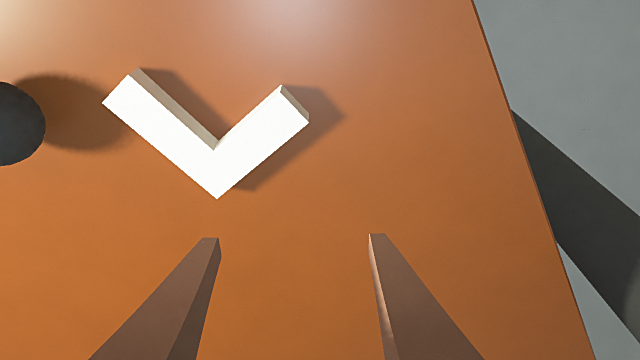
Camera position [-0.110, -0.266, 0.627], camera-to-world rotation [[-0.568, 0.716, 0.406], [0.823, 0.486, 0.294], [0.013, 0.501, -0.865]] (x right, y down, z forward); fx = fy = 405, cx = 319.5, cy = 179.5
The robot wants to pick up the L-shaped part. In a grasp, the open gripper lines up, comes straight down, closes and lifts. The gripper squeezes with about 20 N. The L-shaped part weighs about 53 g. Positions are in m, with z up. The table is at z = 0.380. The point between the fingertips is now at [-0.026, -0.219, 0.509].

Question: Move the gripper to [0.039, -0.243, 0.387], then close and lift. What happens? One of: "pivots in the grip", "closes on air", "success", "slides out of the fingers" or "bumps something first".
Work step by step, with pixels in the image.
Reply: Open fingertips: [178, 177] and [259, 175]
Their height above the table: 0.007 m
Way in: clear.
The fingers overlap it by 0.009 m from their tips.
They meet a corner or a slope.
That's too steep for friction to hold.
Answer: slides out of the fingers
